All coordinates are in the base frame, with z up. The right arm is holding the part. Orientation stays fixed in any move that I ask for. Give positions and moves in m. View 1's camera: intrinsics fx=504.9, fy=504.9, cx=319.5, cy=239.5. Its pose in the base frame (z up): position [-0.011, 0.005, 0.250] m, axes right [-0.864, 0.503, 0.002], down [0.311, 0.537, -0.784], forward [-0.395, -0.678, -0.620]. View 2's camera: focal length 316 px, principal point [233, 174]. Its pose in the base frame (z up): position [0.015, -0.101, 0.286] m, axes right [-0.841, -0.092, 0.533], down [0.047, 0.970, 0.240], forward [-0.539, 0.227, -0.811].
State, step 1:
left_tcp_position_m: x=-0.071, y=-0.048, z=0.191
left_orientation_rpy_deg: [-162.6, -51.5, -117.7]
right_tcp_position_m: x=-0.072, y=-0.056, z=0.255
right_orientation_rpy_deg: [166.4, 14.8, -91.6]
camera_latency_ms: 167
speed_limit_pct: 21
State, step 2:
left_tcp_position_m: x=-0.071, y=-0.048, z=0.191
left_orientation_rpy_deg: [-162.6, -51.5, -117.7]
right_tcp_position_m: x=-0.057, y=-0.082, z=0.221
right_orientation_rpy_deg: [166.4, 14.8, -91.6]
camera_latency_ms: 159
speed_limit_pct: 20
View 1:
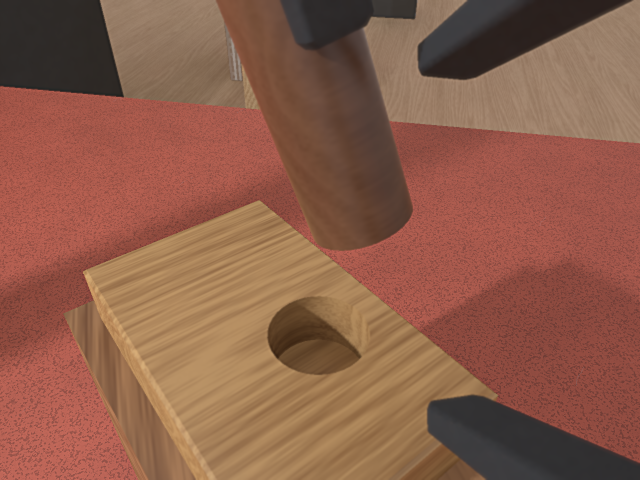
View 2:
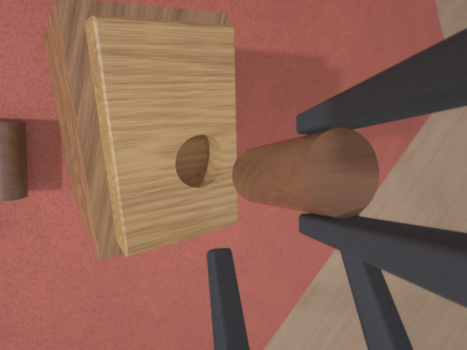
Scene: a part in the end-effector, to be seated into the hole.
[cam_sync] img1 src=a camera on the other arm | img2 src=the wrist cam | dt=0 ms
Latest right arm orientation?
[166.4, 14.8, -91.6]
